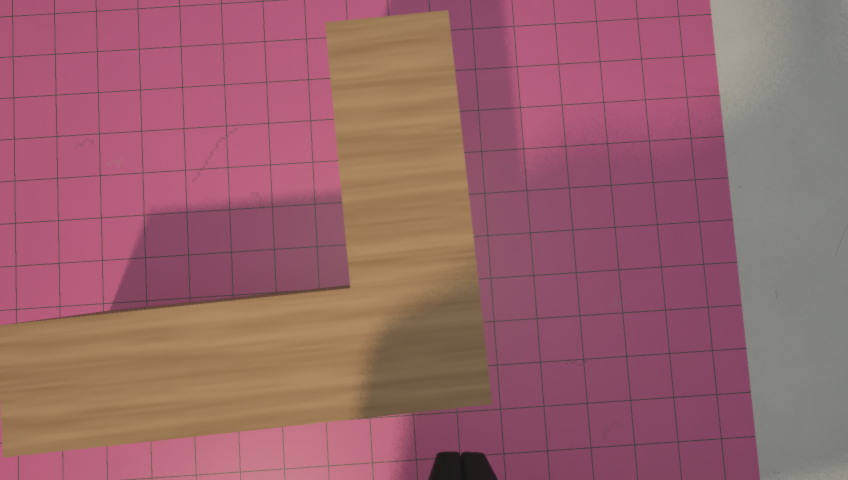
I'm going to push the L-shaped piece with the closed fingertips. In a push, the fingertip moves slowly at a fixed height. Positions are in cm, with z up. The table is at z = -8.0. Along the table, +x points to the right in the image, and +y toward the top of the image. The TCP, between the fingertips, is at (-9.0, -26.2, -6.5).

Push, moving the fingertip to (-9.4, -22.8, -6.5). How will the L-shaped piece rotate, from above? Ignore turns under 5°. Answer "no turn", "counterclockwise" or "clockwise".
counterclockwise

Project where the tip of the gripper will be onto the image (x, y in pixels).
(444, 317)

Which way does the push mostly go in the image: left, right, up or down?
up

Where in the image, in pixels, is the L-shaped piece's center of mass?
(320, 281)

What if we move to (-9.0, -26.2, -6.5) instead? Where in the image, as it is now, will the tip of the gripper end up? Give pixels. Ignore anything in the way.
(460, 461)
